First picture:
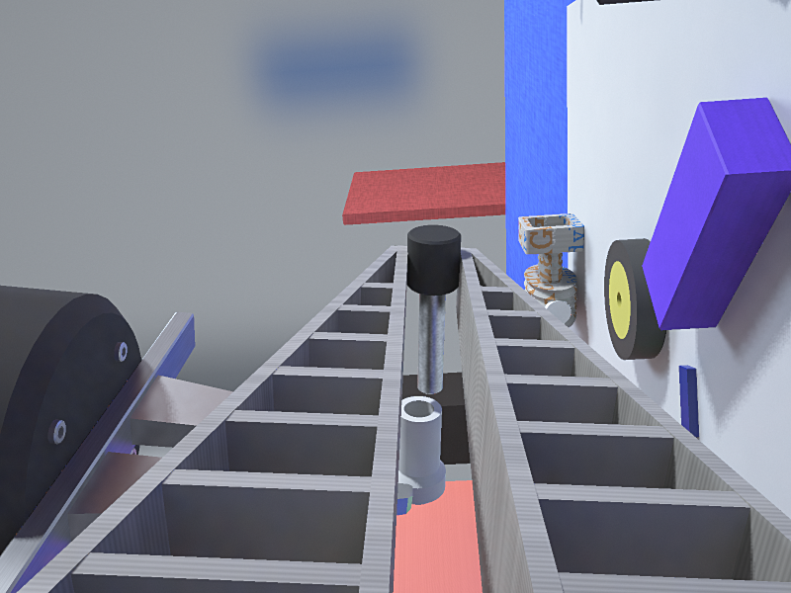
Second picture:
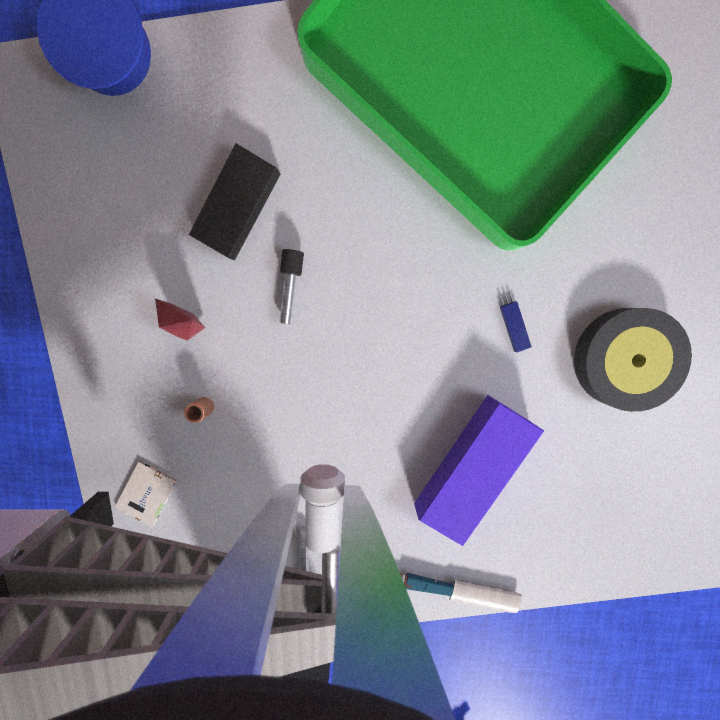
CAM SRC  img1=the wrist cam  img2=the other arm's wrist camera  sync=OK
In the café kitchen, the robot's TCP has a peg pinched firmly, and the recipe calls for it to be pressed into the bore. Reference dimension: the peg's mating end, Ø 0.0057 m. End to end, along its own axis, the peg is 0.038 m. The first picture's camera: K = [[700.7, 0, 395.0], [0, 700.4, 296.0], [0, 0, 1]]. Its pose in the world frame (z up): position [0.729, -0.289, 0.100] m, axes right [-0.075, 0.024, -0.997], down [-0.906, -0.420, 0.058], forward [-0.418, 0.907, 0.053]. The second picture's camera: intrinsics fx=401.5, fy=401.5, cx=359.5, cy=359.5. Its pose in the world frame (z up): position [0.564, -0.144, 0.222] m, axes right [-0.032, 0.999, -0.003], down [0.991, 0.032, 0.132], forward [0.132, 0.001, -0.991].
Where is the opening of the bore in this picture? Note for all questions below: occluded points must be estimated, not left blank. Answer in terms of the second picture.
(322, 541)

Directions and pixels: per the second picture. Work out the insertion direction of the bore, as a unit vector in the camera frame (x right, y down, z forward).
[0.03, -0.98, -0.21]

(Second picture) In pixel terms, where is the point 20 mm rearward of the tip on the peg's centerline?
(330, 600)

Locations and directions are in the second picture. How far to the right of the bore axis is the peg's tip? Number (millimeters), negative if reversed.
3

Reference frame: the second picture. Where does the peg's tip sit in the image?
(331, 547)

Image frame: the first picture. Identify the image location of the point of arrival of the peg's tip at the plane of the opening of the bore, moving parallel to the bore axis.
(429, 402)

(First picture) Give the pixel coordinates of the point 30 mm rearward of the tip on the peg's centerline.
(433, 268)

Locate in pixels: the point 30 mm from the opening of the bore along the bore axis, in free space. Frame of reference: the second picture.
(320, 622)

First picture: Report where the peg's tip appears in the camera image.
(430, 388)

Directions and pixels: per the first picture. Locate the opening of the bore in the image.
(419, 408)

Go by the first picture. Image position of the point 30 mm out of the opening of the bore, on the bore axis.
(421, 289)

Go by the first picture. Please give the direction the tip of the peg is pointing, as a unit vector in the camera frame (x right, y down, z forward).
[0.00, 0.91, 0.42]

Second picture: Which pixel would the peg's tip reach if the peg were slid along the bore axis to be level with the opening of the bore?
(331, 537)

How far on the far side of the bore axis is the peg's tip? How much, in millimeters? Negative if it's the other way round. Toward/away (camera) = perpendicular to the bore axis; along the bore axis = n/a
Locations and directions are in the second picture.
2

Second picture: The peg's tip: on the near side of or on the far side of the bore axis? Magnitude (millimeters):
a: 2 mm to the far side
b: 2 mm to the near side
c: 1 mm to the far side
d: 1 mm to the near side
a

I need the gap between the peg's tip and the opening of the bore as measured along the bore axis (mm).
4 mm

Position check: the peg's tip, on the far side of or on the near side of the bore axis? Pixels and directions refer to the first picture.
Far side

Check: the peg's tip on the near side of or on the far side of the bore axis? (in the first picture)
Far side
